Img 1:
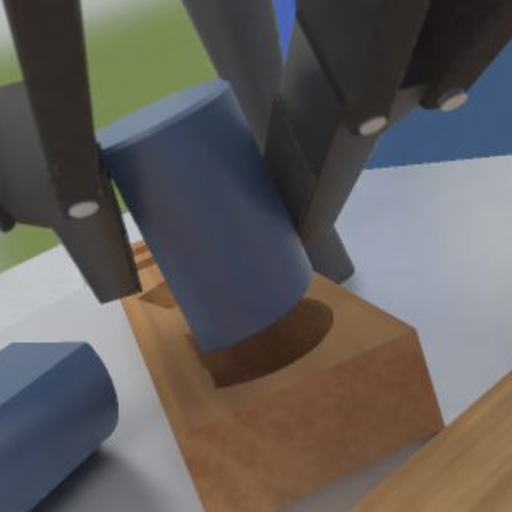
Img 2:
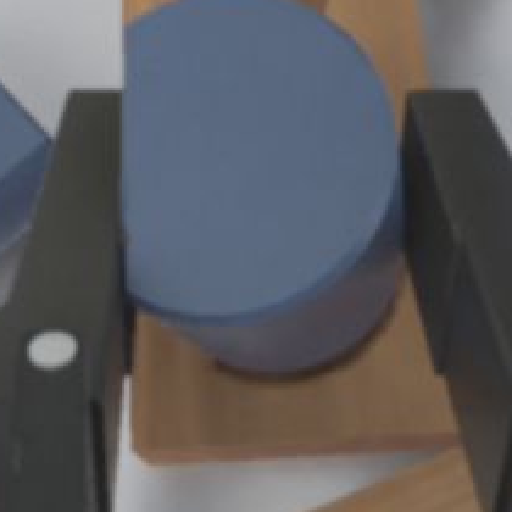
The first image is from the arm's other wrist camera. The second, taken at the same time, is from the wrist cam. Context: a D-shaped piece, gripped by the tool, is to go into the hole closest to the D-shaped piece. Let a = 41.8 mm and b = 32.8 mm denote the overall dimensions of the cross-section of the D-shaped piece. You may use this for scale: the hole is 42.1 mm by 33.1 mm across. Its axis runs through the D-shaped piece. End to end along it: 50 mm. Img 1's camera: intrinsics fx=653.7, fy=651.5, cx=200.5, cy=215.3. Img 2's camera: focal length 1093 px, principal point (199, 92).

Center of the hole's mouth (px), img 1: (246, 338)
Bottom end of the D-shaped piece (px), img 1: (233, 303)
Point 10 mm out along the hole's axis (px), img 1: (232, 302)
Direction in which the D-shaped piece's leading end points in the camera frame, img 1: [0.42, 0.86, 0.29]
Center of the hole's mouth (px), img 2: (274, 255)
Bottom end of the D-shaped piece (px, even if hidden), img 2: (272, 237)
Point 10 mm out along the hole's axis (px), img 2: (273, 237)
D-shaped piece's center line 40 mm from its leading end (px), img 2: (231, 168)
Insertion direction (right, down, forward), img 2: [0.08, 0.41, 0.91]
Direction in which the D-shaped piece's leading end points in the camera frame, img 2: [0.19, 0.34, 0.92]
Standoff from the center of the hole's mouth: 10 mm
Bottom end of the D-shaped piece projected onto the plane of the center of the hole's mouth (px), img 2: (274, 254)
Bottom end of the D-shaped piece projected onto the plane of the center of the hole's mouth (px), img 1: (245, 338)

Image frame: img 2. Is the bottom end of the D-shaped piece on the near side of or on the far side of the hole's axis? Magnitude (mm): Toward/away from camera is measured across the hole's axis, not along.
0 mm

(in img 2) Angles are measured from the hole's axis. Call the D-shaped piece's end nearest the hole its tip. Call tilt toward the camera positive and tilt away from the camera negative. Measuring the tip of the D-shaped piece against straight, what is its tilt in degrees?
-4°

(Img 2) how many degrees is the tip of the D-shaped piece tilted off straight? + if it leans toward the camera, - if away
-4°

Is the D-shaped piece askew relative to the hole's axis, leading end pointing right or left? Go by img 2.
Right

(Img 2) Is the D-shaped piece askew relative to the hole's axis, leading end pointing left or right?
Right

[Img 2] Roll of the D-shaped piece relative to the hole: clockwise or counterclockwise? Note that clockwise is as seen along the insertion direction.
Clockwise

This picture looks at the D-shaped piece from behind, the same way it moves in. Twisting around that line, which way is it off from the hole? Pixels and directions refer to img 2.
Clockwise.

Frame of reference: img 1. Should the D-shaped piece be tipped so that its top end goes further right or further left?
right

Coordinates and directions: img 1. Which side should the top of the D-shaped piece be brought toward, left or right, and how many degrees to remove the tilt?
Right, 6°

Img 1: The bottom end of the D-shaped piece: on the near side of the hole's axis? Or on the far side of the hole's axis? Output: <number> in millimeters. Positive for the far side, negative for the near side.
0
